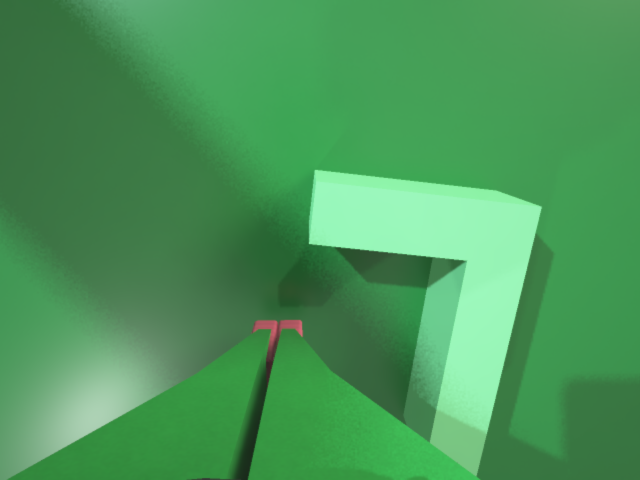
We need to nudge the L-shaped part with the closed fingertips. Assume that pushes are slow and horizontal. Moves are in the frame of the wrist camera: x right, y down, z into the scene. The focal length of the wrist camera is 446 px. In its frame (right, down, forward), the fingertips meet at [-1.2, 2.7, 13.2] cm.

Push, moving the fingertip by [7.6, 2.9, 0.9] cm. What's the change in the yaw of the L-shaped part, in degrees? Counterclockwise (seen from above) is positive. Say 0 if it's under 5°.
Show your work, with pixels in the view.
The push goes from [278, 332] to [519, 418].
In the view, it goes mostly right.
The center of mass is at [436, 291]. Projected to the push's height, it's at [433, 287].
The push's line passes below the center of mass.
Pushing right, below the center of mass, turns it counterclockwise.
Answer: 39

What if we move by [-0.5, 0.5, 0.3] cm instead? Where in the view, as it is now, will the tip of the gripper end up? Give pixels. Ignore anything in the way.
[261, 347]
